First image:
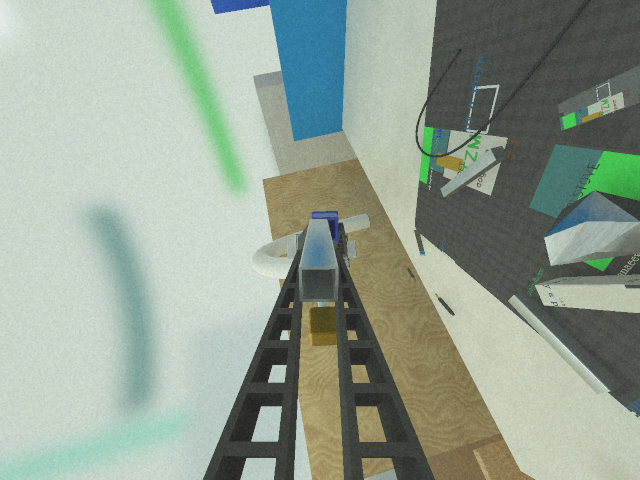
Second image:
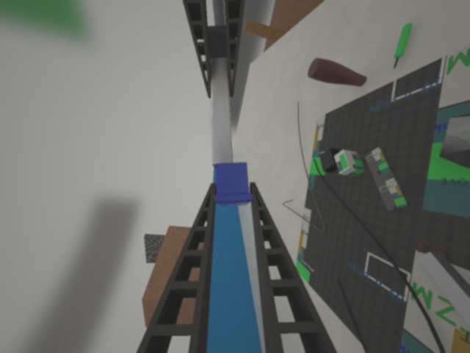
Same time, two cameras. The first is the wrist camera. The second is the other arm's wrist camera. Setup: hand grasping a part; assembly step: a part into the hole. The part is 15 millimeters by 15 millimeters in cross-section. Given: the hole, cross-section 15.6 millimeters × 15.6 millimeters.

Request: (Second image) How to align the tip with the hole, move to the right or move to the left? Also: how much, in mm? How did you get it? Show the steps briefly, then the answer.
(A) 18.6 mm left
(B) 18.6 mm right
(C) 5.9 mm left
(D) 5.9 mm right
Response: Tip at (223, 166), hole at (231, 167)
Gap along the axis ≈ 1.3 mm
Pushed straight in, it lands at (223, 168)
Its miss has a component of 7.9 px to the left
Scale that way ≈ 1.33 px/mm
Offset = 7.9 / 1.33 = 5.9 mm
=> D
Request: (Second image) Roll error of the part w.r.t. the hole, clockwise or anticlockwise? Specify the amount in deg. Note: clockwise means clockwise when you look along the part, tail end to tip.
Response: clockwise, 2 degrees
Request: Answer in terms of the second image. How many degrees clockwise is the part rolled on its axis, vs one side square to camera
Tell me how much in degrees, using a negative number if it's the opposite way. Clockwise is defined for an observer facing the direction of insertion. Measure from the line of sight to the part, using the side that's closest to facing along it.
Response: 4
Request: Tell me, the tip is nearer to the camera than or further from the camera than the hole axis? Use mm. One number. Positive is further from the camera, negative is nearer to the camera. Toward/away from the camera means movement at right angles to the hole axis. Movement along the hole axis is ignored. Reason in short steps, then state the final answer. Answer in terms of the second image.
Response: The second image: tip at (223, 166), hole at (231, 167)
The first image: tip at (318, 228), hole at (325, 229)
Let g be the gap along the axis, d the offset away from the second image's camera, and s the offset to the right in the second image
s ≈ -5.9 mm
In the second image it looks 0.7 mm out along the axis: 0.95 g - 0.32 d - 0.01 s = 0.7
In the first image it looks -2.2 mm out along the axis: 0.23 g - 0.97 d + 0.1 s = -2.2
Solving: g = 1.3 mm, d = 2.0 mm
=> 2.0
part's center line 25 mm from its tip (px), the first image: (318, 235)
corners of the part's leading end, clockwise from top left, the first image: (309, 219), (327, 218), (327, 236), (309, 236)
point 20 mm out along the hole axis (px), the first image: (326, 235)
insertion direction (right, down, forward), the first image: [0.00, -0.28, 0.96]
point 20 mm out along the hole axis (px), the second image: (230, 142)
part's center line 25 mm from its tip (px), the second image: (222, 137)
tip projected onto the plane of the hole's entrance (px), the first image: (318, 227)
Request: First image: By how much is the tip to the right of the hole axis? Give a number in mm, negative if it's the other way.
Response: -6.0
